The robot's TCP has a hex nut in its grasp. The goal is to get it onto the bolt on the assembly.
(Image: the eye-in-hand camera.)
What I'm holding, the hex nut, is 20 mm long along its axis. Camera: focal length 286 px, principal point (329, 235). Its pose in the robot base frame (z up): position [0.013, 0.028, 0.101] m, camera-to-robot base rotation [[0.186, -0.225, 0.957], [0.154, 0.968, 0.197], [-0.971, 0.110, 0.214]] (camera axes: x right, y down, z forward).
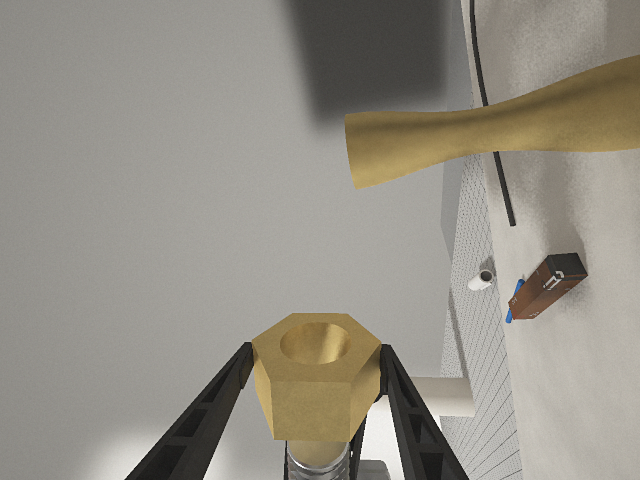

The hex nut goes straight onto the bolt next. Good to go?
Yes. It's lined up and straight, so push it straight on.

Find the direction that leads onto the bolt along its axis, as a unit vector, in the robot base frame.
[0.00, 0.99, 0.15]

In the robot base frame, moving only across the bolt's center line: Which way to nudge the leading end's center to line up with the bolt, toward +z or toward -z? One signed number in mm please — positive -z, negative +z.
0.0

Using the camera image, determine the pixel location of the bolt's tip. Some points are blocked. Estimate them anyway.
(318, 436)

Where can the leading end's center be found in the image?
(317, 391)

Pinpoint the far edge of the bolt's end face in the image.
(317, 412)

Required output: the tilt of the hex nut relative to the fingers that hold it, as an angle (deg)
90

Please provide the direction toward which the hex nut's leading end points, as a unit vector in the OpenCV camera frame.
[0.01, 0.97, 0.23]

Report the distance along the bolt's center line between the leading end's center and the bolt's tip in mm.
19.5 mm

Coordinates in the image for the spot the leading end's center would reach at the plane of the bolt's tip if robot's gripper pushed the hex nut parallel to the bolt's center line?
(318, 436)
